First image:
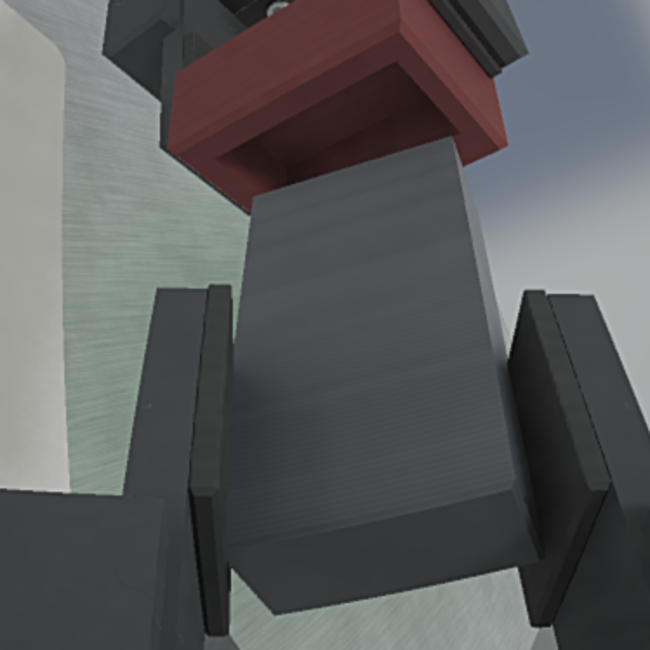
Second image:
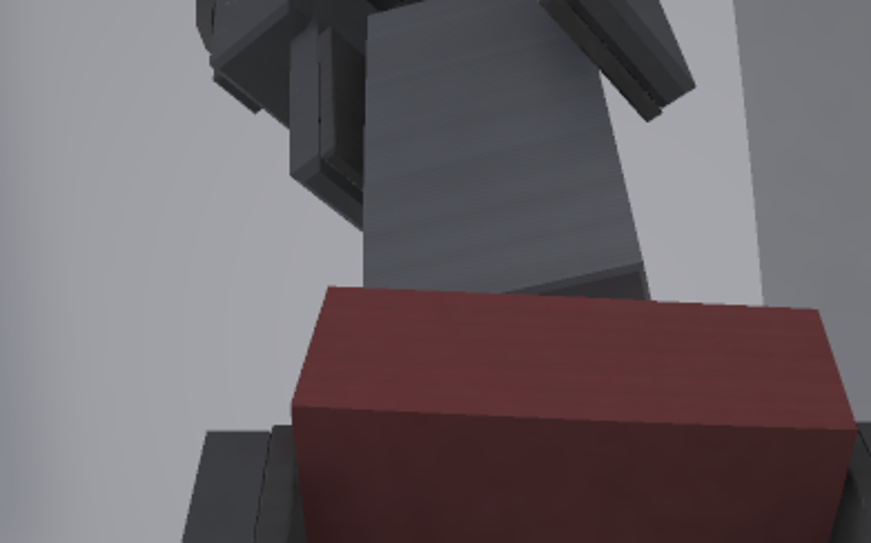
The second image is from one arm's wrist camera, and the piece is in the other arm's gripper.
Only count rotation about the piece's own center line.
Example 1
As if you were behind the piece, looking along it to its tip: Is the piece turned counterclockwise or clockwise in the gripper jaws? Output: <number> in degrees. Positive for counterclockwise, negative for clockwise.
24

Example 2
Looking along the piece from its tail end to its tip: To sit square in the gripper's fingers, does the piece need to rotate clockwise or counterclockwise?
clockwise

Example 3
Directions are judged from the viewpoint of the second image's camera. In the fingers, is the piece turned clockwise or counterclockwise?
clockwise
